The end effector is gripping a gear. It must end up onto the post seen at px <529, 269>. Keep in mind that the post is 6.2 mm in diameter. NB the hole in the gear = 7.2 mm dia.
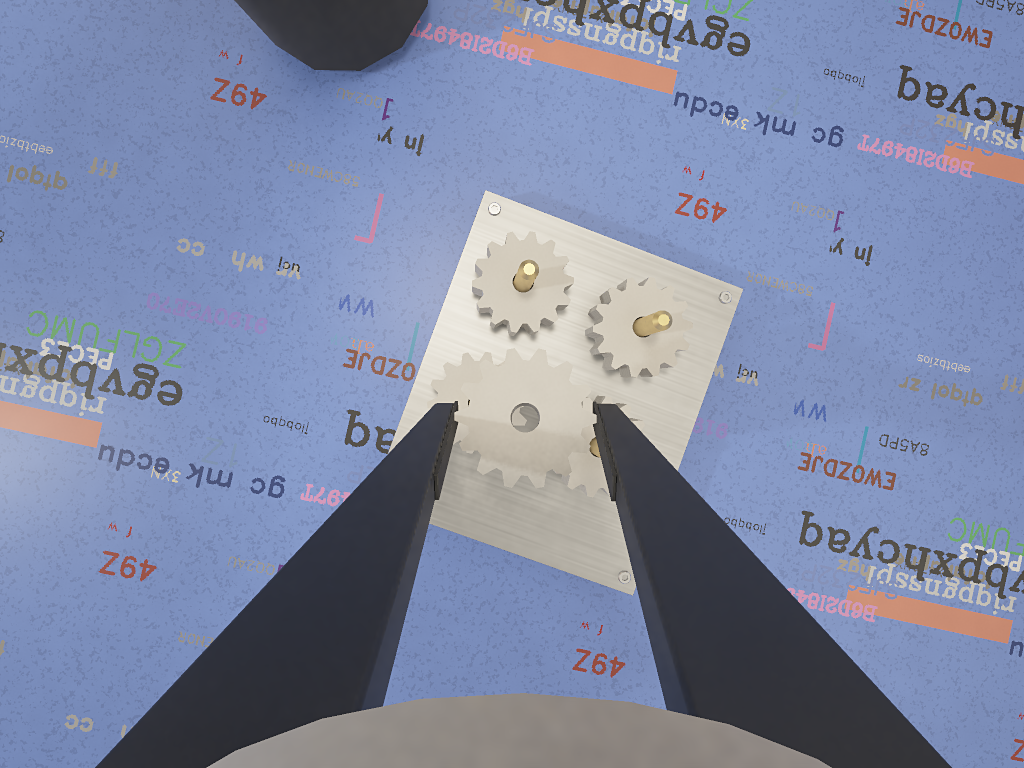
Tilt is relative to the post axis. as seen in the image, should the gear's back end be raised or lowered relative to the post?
it should be lowered.
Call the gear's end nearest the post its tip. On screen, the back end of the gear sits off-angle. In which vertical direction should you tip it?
Down
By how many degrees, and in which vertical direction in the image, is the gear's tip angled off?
4° down
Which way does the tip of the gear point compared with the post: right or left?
Right
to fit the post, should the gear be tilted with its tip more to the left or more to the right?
left
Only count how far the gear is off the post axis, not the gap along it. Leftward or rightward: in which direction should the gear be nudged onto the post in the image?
Rightward
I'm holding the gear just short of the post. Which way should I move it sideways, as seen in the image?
Right.
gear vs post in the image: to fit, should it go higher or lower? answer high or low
high
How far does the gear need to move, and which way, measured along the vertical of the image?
44 mm toward the top
